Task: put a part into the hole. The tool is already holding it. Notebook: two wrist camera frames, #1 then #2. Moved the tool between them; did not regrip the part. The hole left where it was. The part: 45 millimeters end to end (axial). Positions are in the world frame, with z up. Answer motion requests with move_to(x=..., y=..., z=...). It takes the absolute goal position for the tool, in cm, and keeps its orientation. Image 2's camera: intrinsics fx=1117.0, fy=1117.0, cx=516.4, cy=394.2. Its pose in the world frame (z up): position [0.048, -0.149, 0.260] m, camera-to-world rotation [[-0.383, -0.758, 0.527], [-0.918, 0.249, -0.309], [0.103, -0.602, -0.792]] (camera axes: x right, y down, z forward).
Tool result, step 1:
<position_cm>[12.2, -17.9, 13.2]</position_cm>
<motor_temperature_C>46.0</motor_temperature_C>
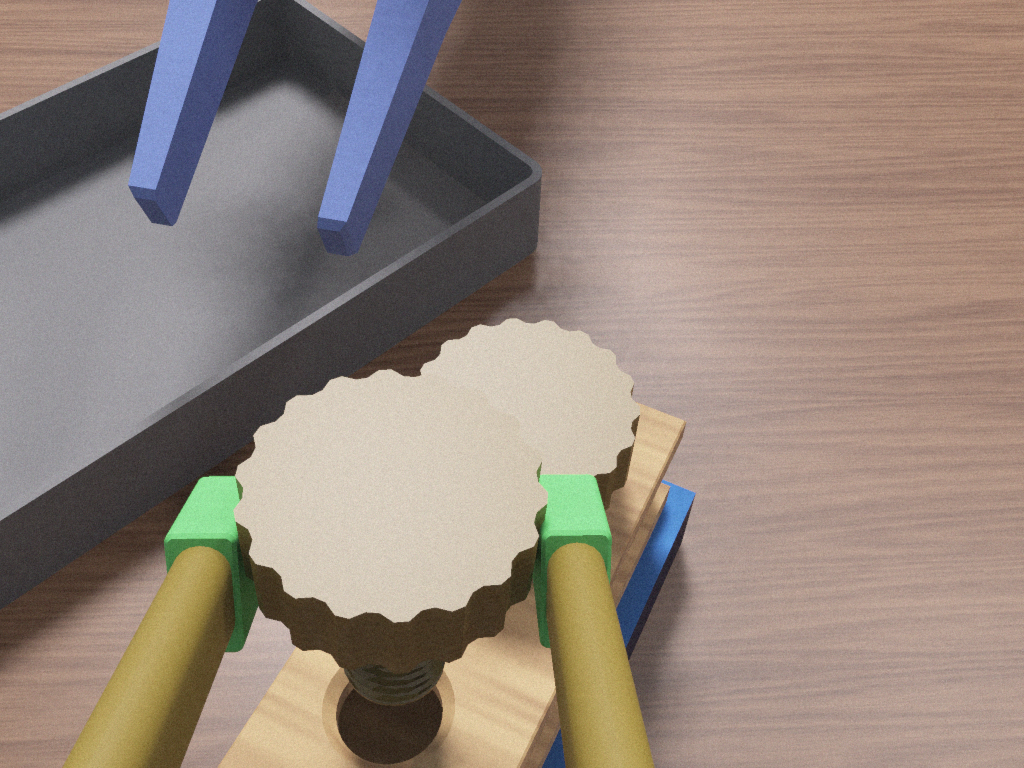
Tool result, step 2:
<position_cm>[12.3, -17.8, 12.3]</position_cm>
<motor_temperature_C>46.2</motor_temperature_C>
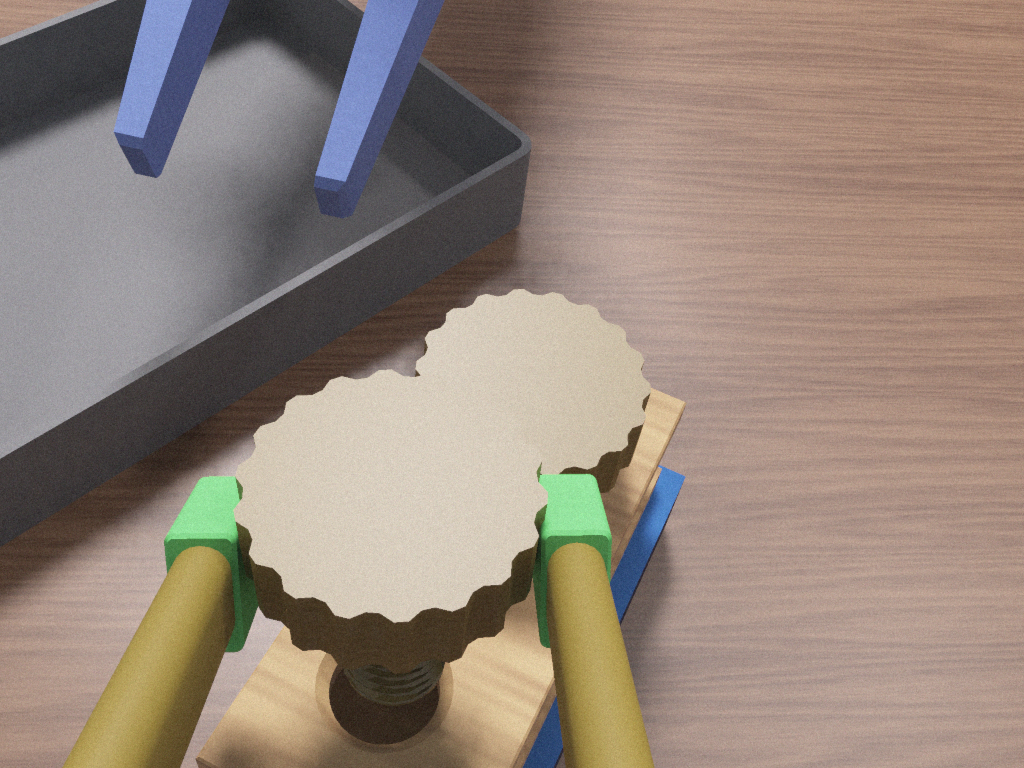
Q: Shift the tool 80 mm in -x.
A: move_to(x=4.3, y=-17.8, z=12.3)
